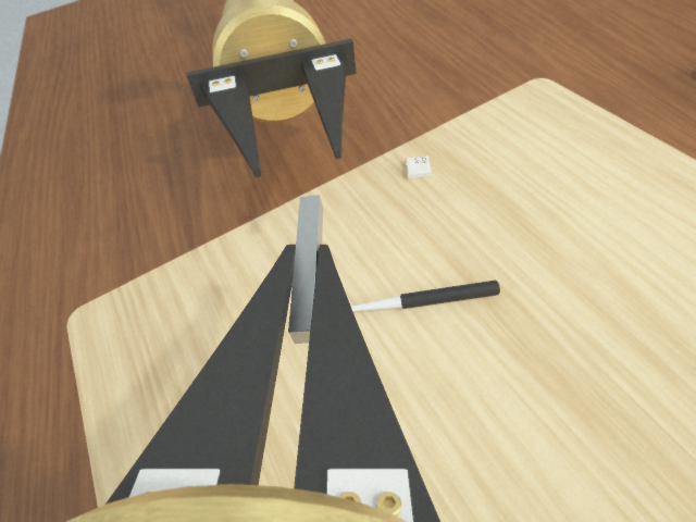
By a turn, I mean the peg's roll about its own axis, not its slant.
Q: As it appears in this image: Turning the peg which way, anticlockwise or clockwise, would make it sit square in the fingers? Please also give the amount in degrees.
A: Clockwise, 9°
